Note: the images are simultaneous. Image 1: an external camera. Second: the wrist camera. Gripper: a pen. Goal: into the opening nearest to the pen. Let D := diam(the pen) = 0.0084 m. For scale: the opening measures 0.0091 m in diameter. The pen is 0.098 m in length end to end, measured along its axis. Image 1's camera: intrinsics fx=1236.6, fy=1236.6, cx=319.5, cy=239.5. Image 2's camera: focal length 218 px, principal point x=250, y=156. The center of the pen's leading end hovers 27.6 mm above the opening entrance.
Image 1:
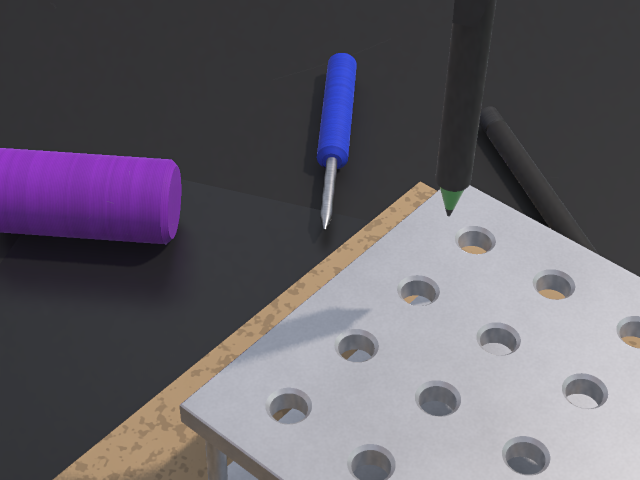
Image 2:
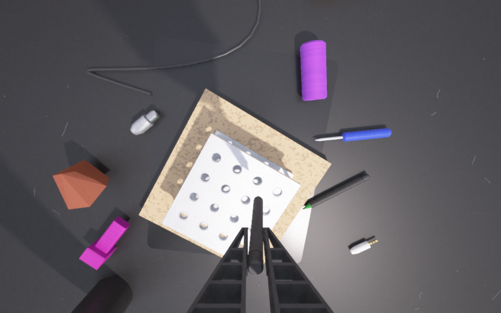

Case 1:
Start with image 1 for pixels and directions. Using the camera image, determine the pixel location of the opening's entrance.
x=418, y=290
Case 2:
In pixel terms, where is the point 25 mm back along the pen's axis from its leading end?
x=458, y=139
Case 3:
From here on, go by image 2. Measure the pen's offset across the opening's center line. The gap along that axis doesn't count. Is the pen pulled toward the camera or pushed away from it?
pushed
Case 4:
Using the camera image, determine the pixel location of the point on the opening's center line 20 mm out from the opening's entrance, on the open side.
x=258, y=187
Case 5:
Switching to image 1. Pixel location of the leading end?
x=448, y=215
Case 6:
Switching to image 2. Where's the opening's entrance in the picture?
x=257, y=181
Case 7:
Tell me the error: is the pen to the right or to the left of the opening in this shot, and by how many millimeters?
To the left, 0.9 millimeters
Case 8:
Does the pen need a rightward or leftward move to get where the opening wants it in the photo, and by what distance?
Rightward, 0.9 mm
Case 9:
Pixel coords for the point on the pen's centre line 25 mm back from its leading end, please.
x=257, y=206
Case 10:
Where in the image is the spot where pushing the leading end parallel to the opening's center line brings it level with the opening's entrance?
x=257, y=186
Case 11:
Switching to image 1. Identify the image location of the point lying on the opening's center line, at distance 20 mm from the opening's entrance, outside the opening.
x=423, y=234
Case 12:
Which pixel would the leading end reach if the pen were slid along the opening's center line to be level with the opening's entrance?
x=439, y=293
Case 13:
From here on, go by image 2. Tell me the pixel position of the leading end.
x=258, y=195
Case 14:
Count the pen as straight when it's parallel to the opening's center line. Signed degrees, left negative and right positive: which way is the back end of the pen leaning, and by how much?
-3°
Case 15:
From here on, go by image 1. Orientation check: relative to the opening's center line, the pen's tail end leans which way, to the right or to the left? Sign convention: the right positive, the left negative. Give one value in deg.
0
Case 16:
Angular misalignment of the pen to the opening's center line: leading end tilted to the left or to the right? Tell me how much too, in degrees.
0°
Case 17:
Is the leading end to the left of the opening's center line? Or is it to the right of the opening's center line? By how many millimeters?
5.5 mm right
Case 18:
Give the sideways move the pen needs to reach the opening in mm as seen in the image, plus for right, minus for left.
-5.5 mm
